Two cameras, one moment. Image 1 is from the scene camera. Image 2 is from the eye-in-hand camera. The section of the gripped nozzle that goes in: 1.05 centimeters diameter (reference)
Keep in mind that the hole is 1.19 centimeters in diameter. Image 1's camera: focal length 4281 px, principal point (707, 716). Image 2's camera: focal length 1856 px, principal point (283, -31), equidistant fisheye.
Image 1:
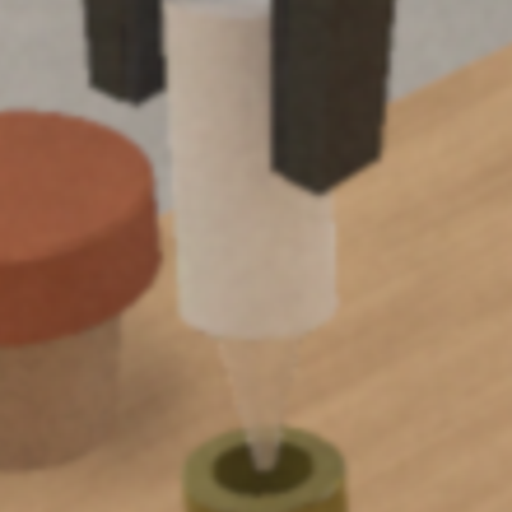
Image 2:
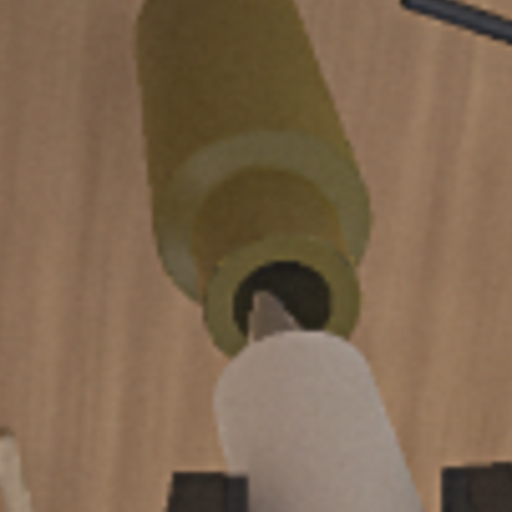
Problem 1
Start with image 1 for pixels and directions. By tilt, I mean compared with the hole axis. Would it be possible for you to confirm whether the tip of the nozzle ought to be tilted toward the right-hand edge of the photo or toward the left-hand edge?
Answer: It ought to be tilted toward the right-hand edge.
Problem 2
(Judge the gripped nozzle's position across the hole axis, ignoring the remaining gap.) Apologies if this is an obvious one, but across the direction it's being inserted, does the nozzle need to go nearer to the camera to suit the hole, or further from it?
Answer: further
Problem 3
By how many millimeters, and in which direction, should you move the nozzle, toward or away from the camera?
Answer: 3.5 mm away from the camera
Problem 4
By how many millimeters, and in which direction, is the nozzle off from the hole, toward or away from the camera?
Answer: 3.5 mm toward the camera
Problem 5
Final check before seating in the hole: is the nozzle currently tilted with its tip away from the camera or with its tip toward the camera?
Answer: It is tilted with its tip 8° toward the camera.
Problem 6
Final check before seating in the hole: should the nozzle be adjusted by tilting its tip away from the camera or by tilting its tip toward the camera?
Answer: It should be adjusted by tilting its tip 8° away from the camera.
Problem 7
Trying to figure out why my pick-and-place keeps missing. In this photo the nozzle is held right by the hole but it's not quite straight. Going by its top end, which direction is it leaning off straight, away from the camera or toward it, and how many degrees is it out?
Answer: Away from the camera, 8°
